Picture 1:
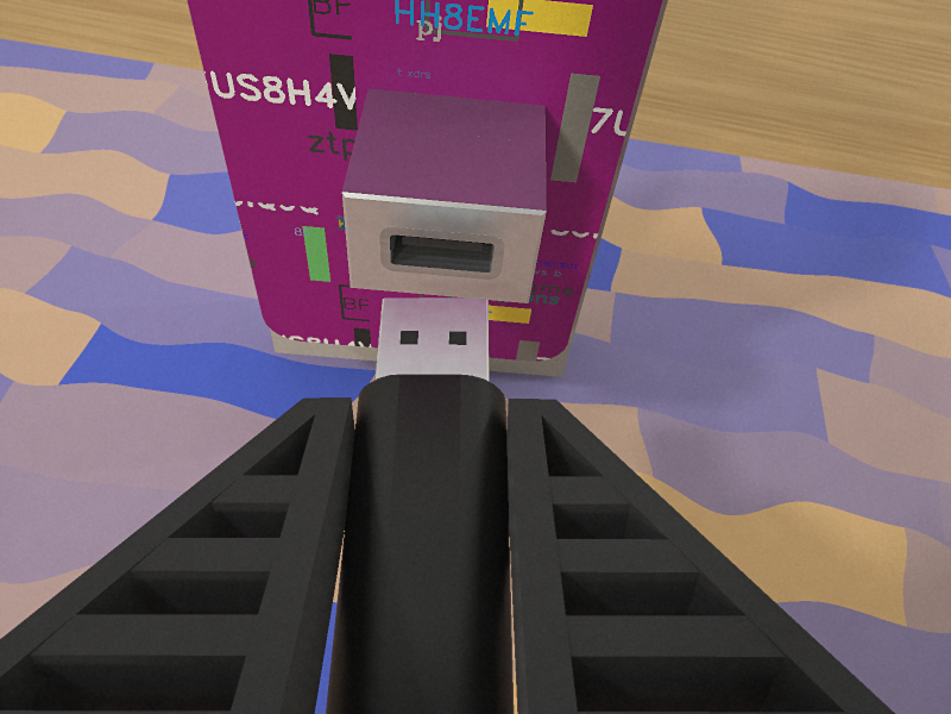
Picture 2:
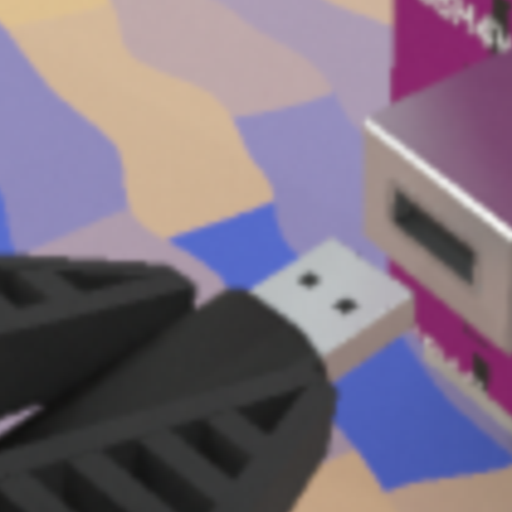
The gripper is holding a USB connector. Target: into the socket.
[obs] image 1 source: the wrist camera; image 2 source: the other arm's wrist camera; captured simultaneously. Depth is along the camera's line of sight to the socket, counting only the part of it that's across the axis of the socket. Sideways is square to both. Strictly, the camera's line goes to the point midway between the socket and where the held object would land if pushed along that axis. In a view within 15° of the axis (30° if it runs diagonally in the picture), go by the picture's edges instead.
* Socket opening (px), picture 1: (441,253)
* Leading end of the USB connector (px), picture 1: (436,308)
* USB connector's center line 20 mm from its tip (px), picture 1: (429,467)
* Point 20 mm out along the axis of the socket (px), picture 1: (426,389)
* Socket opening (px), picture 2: (433,236)
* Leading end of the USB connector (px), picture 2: (374,280)
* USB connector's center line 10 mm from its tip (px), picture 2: (295,333)
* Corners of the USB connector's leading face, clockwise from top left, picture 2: (331,235), (414,291), (417,325), (336,269)
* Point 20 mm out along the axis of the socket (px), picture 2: (268,324)
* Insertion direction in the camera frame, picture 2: [0.73, -0.35, 0.59]
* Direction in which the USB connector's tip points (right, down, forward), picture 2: [0.69, -0.43, 0.58]
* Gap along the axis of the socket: 7.4 mm
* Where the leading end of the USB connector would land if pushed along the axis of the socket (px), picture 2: (433,248)
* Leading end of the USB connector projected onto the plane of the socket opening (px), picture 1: (441,263)

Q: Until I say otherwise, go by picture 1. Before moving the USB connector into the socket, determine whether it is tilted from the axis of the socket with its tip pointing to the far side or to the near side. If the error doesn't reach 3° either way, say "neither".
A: Near side

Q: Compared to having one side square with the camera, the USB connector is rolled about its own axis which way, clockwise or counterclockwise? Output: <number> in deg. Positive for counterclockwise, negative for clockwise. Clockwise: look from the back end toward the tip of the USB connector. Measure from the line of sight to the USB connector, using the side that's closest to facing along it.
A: +3

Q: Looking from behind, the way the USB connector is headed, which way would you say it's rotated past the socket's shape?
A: Counterclockwise.

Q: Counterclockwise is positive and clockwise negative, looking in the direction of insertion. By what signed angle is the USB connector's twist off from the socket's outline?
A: +4°

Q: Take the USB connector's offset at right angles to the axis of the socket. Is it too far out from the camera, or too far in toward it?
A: Too far out from the camera, 1.6 mm.

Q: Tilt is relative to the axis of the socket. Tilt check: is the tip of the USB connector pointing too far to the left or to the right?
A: left

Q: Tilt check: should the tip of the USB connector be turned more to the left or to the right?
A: right

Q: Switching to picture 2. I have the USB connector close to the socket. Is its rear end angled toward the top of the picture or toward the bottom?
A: Bottom

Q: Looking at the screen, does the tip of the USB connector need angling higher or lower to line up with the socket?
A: Lower
